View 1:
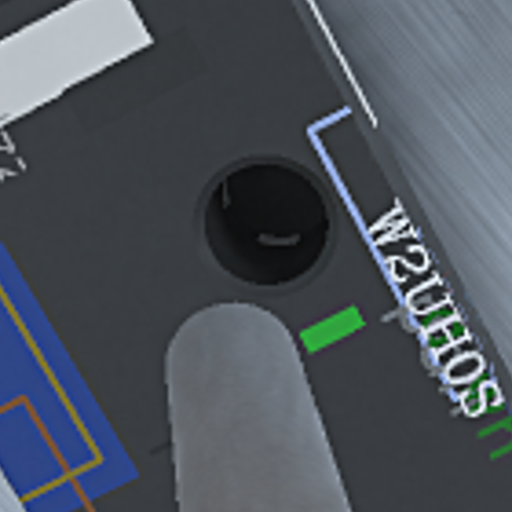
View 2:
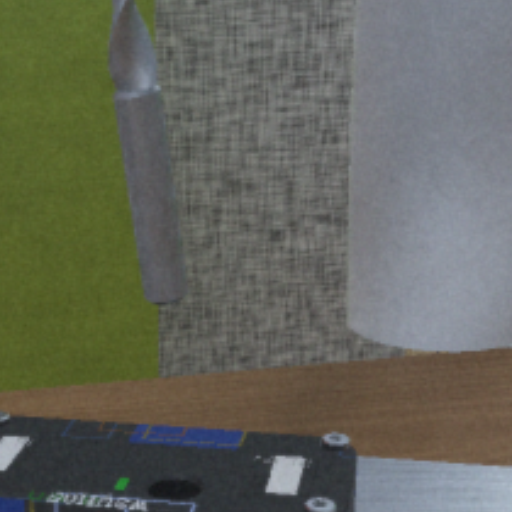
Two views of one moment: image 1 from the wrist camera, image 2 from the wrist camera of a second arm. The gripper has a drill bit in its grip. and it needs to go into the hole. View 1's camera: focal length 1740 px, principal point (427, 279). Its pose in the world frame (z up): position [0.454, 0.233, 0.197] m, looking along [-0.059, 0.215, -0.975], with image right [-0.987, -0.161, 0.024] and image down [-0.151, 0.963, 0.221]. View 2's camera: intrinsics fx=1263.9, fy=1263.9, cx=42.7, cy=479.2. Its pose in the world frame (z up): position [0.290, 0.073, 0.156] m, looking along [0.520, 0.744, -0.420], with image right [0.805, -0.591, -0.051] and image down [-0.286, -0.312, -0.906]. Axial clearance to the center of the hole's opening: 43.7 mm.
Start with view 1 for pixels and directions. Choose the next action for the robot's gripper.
Tilt the drill bit's rear end 9 degrees to the left and 2 degrees toward the top of the picture, pivoting on its leading end. Move the drill bit 1 mm toward the top of the picture. Then guide it straight in.
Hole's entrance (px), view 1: (265, 227)
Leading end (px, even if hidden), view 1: (231, 361)
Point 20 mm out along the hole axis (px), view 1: (249, 272)
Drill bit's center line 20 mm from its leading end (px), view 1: (253, 463)
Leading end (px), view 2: (166, 297)
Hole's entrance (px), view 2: (174, 486)
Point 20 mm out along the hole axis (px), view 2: (173, 403)
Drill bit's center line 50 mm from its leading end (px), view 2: (131, 54)
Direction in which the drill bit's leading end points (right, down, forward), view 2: [0.18, 0.86, 0.48]
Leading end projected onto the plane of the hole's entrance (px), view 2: (168, 485)
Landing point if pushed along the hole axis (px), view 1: (270, 239)
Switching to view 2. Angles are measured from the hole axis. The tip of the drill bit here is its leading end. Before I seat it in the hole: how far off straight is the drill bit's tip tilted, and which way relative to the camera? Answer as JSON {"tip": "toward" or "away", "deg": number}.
{"tip": "away", "deg": 5}
